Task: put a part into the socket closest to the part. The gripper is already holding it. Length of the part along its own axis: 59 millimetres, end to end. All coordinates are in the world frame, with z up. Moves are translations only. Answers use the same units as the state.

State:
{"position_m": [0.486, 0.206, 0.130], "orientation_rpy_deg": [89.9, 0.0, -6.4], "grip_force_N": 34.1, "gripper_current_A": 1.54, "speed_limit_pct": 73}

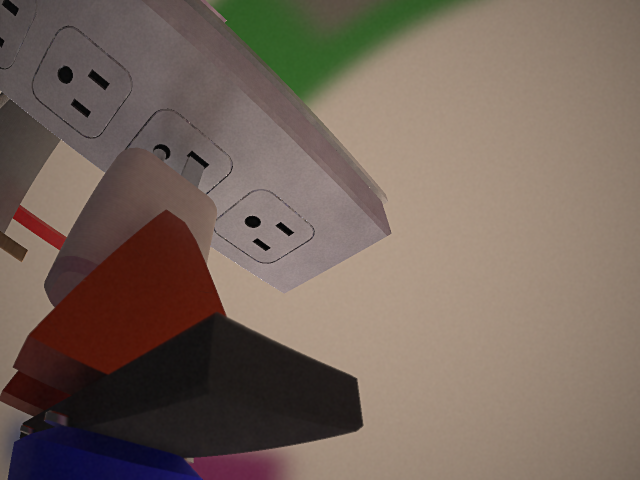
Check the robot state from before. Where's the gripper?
[0.486, 0.206, 0.130]

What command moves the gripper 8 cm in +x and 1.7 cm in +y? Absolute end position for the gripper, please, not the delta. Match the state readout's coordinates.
[0.566, 0.223, 0.130]
